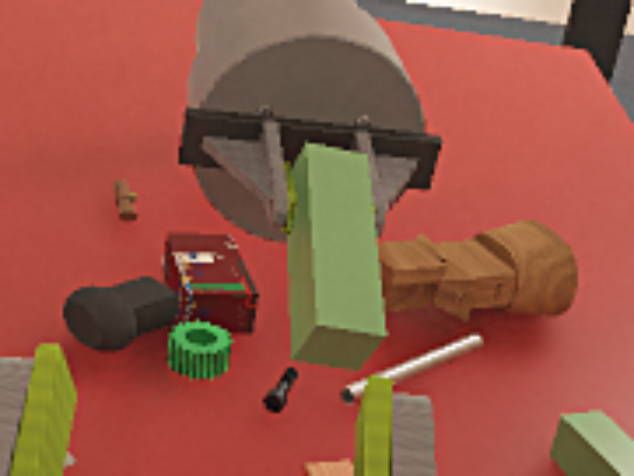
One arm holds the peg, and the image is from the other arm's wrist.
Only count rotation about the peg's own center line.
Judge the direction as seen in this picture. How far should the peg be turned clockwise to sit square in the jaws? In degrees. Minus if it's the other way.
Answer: -8

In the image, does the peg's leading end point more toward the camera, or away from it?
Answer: toward
